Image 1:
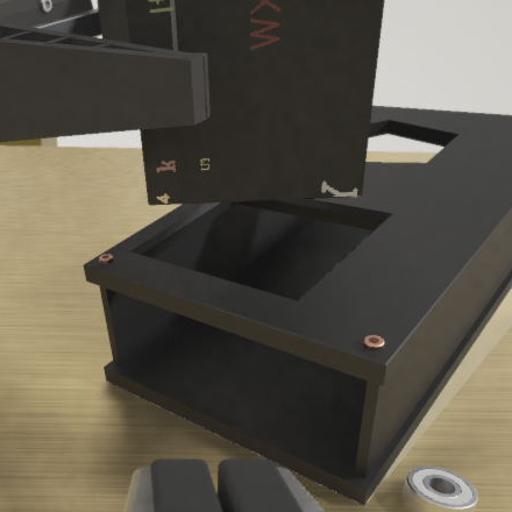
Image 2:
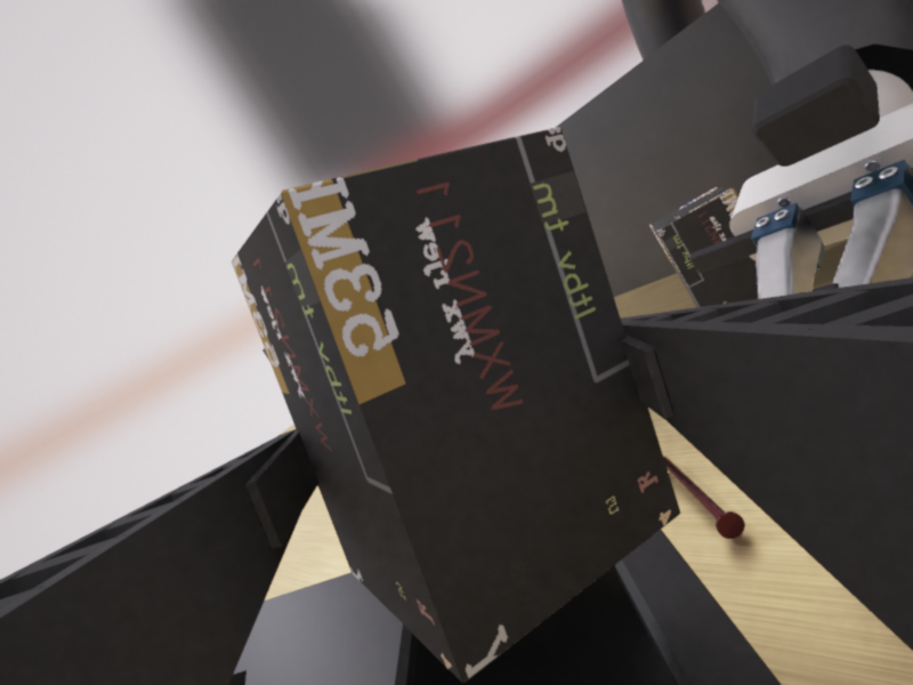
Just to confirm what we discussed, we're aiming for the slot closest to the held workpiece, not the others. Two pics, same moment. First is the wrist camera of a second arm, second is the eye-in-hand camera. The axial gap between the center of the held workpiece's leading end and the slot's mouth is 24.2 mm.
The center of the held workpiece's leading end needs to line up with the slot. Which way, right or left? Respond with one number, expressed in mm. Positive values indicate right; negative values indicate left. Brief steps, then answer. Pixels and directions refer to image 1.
Leading end at (253, 164), slot at (260, 232)
Gap along the axis ≈ 24.2 mm
Pushed straight in, it lands at (254, 237)
Its miss has a component of 6.2 px left
Scale that way ≈ 3.13 px/mm
Offset = 6.2 / 3.13 = 2.0 mm
Answer: 2.0

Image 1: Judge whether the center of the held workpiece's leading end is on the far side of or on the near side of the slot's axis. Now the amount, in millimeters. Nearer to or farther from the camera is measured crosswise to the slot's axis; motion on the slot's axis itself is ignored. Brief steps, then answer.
Image 1: leading end at (253, 164), slot at (260, 232)
Image 2: leading end at (501, 547), slot at (519, 646)
Let g be the gap along the axis, d the offset away from image 1's camera, and s the offset to the right in image 1
s ≈ -2.0 mm
In image 1 it looks 20.4 mm out along the axis: 0.9 g + 0.44 d = 20.4
In image 2 it looks 3.8 mm across the axis (right is positive): -0.91 d - 0.42 s = 3.8
Solving: g = 24.3 mm, d = -3.3 mm
Answer: Near side, 3.3 mm

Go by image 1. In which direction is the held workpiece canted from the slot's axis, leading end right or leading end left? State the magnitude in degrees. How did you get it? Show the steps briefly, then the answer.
Leading end at (253, 164)
30 mm back along its center line: (253, 55)
If it were straight, that would be at (252, 54)
The difference has a component of 0.8 px right
At about 3.79 px/mm, that's 0.8 / 3.79 = 0.2 mm
Its tail end leans asin(0.2 / 30) = 0° that way
Answer: 0 degrees

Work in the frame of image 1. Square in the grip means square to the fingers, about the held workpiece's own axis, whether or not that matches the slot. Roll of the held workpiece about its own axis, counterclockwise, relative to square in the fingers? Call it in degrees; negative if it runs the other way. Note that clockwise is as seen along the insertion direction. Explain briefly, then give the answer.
Across its leading end, its midline runs from (163, 168) to (350, 158)
Square in the fingers, that would run from (181, 152) to (340, 178)
So it's rolled about 31° counterclockwise
Answer: 31

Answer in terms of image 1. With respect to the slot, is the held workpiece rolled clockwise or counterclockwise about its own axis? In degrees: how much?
Counterclockwise, 31 degrees

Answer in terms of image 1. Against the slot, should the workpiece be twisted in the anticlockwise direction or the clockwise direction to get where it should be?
clockwise

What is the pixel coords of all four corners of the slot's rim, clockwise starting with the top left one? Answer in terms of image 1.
(137, 250), (235, 187), (384, 214), (295, 295)

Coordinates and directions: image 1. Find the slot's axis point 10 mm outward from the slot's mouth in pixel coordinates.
(260, 203)

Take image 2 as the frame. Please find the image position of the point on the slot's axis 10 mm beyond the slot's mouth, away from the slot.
(505, 608)

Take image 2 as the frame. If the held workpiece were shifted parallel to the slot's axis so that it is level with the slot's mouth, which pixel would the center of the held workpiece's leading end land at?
(535, 641)

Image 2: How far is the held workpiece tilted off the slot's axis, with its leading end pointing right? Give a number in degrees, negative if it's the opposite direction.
0
